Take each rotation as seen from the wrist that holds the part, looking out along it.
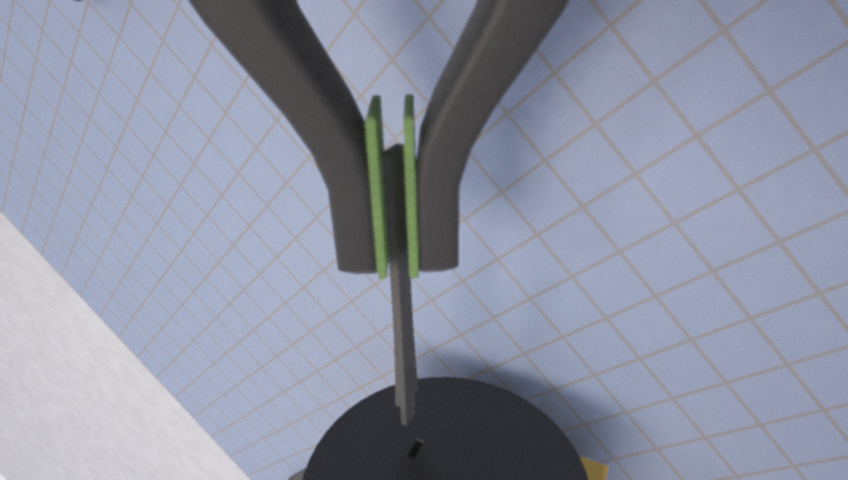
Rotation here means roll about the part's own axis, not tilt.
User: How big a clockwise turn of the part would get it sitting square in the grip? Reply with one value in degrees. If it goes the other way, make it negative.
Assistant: -27
